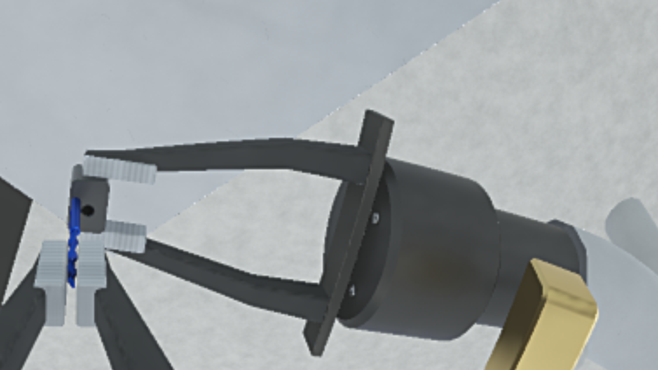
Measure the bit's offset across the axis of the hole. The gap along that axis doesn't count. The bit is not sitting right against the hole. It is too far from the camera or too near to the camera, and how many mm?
Too near to the camera, by 4 mm.

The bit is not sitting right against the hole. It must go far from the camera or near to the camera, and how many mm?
Far from the camera, by 4 mm.

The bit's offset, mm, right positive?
-5 mm

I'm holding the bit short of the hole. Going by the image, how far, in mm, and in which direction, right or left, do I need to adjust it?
5 mm, right

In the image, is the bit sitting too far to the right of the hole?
No

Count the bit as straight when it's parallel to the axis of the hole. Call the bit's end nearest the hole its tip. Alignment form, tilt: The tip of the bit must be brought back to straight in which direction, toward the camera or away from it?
The tip must be brought back 2.9° away from the camera.

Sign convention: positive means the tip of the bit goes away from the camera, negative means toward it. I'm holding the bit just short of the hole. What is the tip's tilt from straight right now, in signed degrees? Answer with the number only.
-2.9
